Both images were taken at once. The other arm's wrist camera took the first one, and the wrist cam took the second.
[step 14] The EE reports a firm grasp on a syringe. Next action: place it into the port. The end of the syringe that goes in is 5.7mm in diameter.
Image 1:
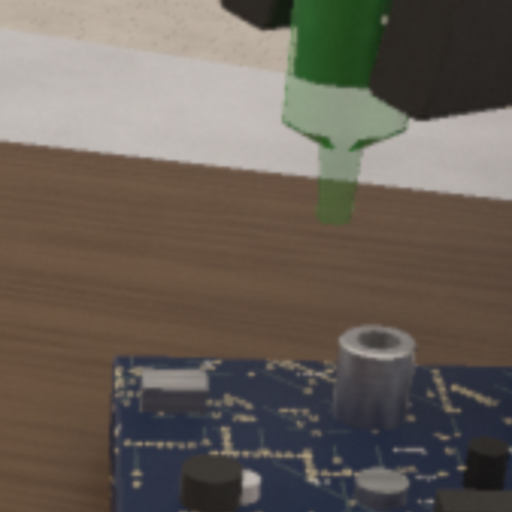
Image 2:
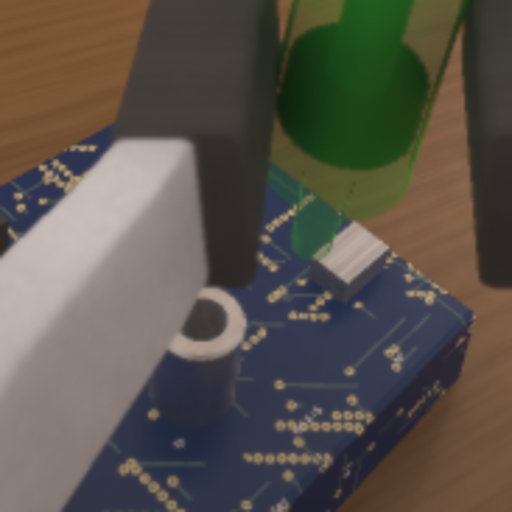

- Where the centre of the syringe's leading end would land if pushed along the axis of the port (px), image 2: [294, 332]
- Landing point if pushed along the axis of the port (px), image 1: [323, 312]
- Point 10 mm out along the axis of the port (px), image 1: [386, 272]
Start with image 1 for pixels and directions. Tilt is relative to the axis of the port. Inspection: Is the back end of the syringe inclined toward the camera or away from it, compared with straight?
The back end is inclined 5° away from the camera.
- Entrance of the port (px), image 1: [378, 340]
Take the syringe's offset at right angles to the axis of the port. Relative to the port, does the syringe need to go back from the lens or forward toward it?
Forward toward the lens, 7.6 mm.
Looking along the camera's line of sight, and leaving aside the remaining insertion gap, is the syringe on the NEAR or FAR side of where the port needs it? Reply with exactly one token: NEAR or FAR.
FAR
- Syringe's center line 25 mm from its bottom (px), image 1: [353, 38]
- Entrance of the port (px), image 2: [202, 319]
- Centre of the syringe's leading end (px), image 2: [310, 243]
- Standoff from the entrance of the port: 14.0 mm
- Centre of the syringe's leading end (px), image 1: [333, 220]
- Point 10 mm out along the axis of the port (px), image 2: [210, 256]
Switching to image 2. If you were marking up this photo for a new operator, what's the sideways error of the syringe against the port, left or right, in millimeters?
Right, 11.0 mm
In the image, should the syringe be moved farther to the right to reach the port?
No
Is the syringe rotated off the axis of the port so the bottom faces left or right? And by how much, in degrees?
Left, 4°
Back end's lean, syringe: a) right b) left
a
